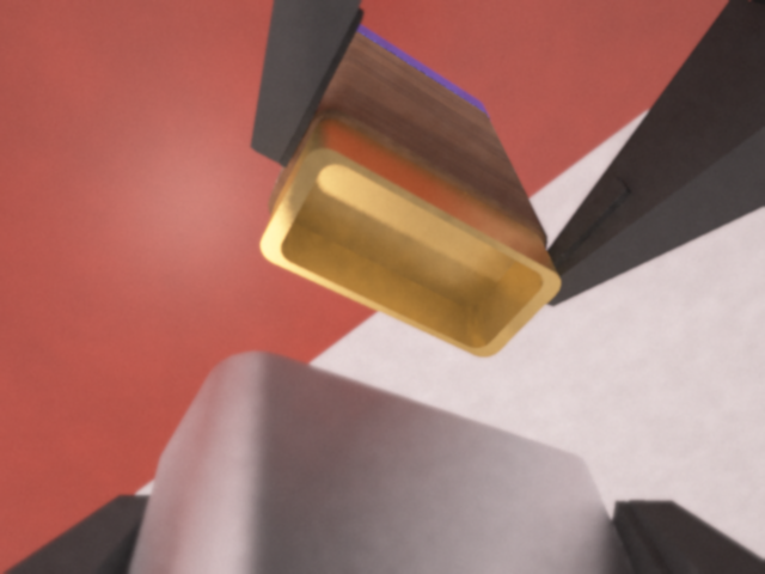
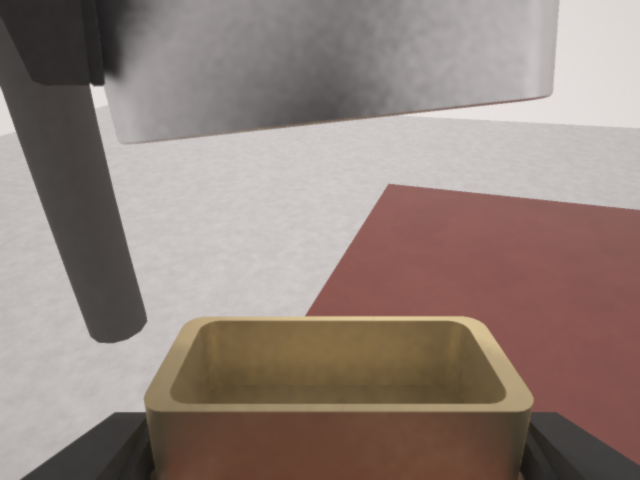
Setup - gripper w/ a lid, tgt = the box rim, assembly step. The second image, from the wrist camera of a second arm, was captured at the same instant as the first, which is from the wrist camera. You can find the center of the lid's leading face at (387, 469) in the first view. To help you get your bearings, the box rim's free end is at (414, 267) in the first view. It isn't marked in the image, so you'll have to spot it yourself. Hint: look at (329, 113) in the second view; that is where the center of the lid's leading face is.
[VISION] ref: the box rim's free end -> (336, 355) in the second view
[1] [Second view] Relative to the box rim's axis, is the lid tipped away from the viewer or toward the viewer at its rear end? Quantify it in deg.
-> 0 degrees
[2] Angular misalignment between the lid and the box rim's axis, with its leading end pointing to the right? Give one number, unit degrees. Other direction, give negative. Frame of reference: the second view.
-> 6
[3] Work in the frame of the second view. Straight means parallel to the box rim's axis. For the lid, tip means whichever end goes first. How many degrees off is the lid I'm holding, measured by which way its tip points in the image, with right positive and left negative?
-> 6°
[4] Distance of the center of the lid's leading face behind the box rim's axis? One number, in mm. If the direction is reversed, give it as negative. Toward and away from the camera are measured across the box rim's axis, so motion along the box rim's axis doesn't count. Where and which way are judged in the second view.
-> 10.6
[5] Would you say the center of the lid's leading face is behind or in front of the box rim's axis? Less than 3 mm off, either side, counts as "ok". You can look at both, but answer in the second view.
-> Behind
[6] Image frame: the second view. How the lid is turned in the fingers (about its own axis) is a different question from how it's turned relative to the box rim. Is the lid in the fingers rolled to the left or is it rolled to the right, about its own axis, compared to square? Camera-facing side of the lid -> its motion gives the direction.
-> Left
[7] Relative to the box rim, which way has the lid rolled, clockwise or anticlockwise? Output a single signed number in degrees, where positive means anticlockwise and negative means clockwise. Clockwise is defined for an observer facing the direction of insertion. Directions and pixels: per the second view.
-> -1
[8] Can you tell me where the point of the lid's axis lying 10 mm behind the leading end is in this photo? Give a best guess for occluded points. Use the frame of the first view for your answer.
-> (396, 547)
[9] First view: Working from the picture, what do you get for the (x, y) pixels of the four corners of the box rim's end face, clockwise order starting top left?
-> (314, 139), (569, 280), (488, 362), (254, 253)
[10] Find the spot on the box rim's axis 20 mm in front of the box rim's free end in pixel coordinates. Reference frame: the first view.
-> (421, 348)
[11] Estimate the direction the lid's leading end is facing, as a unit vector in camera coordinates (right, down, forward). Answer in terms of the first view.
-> [-0.09, -0.62, 0.78]
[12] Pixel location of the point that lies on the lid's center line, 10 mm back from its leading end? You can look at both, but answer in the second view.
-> (322, 35)
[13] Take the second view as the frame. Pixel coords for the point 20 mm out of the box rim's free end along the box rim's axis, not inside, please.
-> (338, 221)
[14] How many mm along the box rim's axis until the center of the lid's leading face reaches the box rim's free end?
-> 32.4 mm
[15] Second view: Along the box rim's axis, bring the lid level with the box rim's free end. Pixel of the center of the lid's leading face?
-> (328, 318)
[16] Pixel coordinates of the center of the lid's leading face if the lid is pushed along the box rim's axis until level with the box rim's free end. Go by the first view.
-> (386, 312)
